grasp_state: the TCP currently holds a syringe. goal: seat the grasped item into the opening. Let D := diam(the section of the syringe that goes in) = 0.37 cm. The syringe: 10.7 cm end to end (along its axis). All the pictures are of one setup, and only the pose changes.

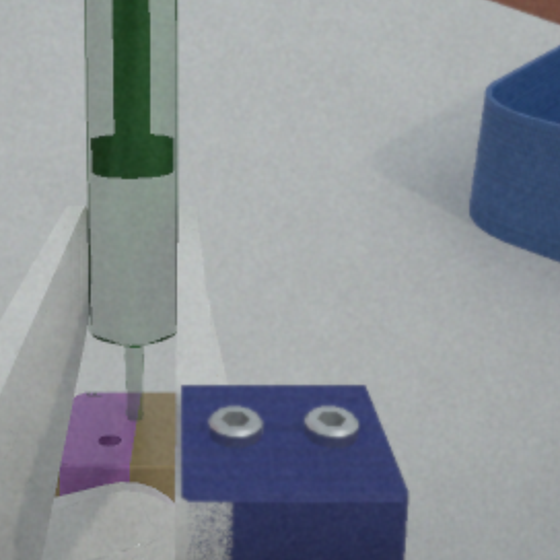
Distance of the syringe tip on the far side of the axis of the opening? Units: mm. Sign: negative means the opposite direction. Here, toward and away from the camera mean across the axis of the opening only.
8.6
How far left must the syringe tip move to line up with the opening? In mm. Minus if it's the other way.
4.8
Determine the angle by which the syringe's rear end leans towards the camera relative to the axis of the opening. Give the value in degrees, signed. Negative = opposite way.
0.0
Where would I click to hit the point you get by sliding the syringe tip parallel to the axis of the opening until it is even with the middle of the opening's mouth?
(135, 418)
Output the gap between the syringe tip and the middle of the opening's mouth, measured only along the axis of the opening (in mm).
0.1

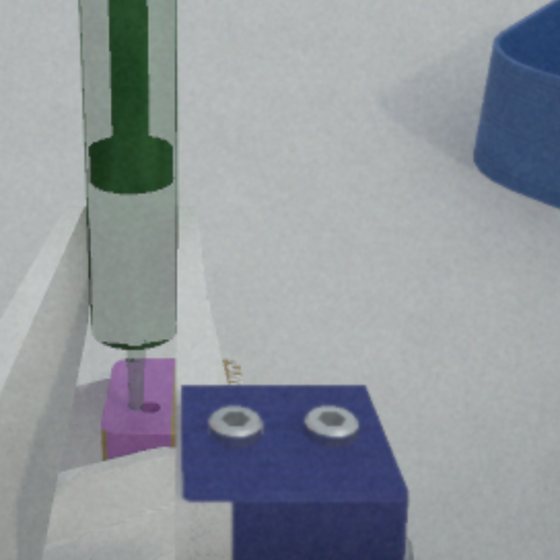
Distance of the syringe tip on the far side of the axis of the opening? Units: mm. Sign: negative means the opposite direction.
-2.5
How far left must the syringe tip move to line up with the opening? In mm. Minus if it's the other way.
-2.7
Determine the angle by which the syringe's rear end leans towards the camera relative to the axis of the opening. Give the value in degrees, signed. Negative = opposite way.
4.5
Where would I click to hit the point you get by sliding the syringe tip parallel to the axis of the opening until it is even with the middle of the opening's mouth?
(136, 414)
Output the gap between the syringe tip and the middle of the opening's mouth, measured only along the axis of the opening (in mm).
1.8

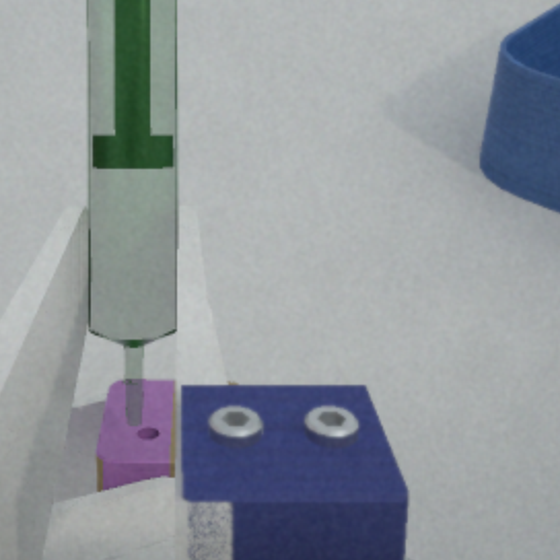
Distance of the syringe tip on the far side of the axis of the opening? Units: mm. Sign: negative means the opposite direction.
-2.9
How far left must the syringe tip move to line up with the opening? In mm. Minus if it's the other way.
-2.6
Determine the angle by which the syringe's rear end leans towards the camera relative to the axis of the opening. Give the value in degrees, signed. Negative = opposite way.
-12.8
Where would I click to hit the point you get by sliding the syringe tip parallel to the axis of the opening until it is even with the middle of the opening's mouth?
(134, 442)
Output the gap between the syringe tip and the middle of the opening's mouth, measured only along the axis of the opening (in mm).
4.0
